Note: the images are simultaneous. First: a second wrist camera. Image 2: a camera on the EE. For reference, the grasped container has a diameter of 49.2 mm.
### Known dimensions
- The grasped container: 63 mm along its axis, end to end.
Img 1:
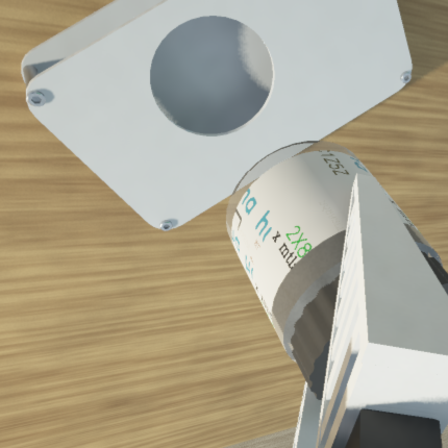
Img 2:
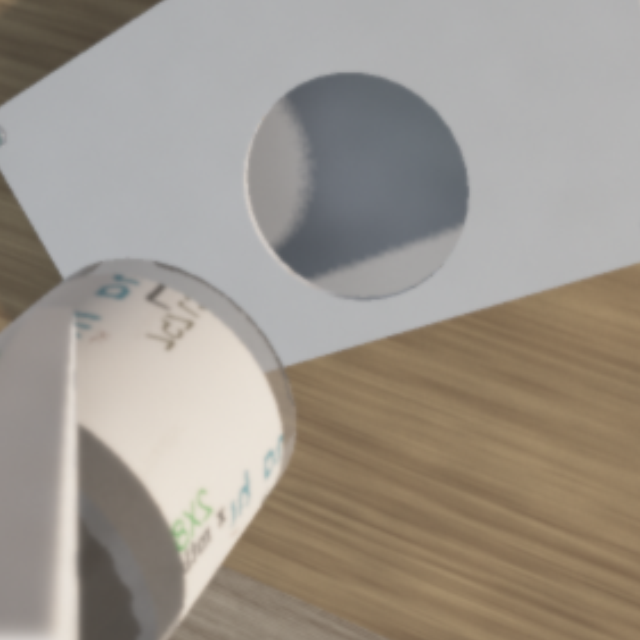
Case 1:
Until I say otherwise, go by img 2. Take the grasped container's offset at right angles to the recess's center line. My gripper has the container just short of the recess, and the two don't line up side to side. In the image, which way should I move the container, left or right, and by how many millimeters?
Right, 1.2 mm
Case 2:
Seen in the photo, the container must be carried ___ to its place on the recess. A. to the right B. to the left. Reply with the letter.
A
